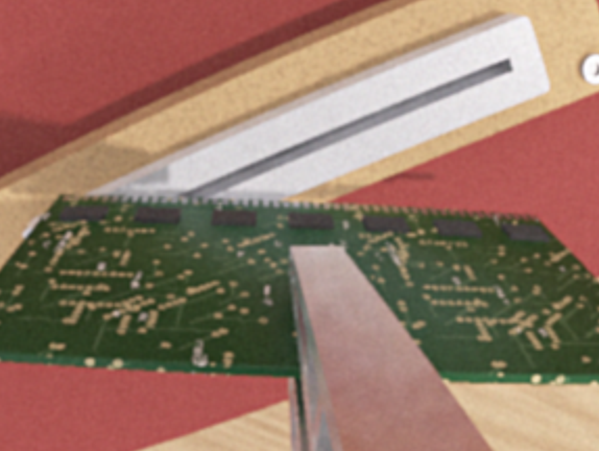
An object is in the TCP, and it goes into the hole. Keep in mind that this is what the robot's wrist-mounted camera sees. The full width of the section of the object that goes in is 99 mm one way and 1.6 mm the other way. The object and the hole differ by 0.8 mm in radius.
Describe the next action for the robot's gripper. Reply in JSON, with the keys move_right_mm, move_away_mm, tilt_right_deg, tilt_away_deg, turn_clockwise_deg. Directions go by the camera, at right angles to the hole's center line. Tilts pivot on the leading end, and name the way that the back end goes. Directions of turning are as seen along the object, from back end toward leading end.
{"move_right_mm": -1.3, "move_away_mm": -10.1, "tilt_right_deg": 1, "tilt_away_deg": 3, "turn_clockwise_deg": -26}
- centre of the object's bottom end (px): (302, 205)
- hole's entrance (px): (283, 157)
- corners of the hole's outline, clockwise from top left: (66, 244), (504, 58), (509, 73), (73, 256)
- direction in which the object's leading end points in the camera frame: [0.12, -0.42, 0.90]
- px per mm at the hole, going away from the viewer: 4.8
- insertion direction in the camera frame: [0.09, -0.46, 0.88]
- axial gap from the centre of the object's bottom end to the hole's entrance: 2 mm
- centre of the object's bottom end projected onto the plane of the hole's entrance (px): (302, 201)
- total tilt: 3°
